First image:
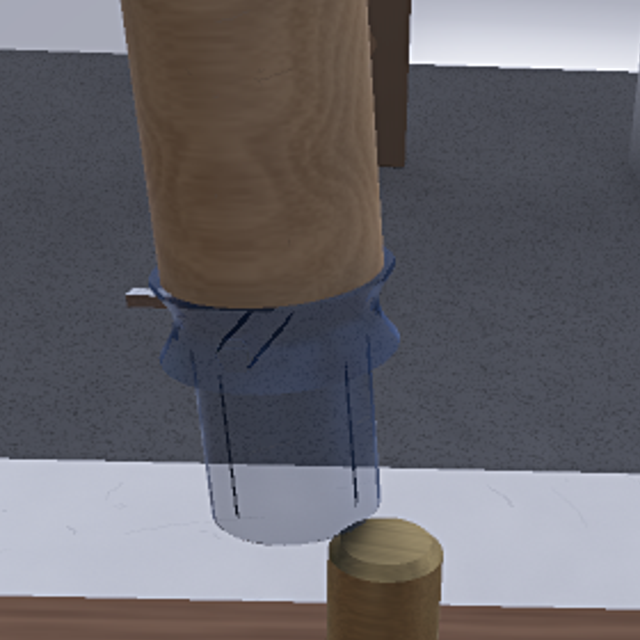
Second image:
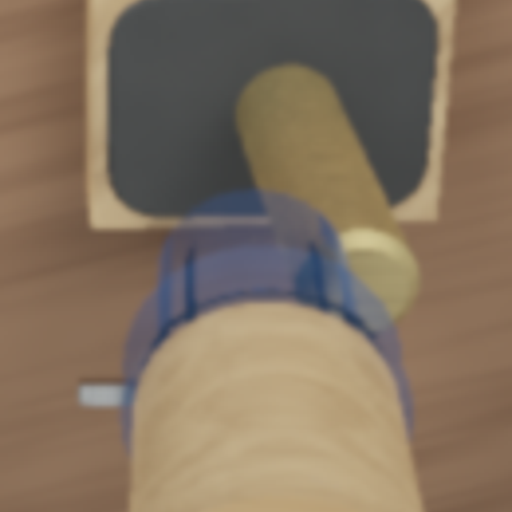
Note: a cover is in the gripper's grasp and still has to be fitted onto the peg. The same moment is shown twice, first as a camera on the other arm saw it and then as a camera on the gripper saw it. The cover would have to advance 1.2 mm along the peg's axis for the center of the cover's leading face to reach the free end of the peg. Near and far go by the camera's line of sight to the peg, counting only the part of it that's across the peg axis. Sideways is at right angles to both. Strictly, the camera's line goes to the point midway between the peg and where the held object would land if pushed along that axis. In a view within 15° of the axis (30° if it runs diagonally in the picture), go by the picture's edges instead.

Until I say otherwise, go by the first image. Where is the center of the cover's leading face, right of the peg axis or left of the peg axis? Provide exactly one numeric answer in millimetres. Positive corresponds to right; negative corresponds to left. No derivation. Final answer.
-11.7

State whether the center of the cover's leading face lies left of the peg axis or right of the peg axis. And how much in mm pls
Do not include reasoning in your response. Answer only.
11.7 mm left

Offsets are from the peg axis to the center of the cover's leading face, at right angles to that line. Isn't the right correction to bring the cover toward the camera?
Yes

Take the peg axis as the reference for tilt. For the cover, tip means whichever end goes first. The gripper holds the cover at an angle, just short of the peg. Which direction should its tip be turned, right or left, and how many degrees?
Left, 5.3 degrees

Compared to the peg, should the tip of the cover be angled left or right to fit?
Left.

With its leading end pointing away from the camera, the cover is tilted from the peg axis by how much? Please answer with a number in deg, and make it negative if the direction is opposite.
-1.4
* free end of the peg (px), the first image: (385, 540)
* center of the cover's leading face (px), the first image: (296, 504)
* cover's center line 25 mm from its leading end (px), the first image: (278, 327)
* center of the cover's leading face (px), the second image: (252, 273)
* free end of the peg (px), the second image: (359, 291)
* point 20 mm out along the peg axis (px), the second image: (393, 376)
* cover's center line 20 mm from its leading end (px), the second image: (260, 356)
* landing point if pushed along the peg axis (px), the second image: (251, 268)
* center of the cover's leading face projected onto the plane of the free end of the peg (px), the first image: (296, 511)

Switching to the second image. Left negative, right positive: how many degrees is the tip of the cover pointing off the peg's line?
5.2°

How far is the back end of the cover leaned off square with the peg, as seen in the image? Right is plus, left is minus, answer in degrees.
-5.2°
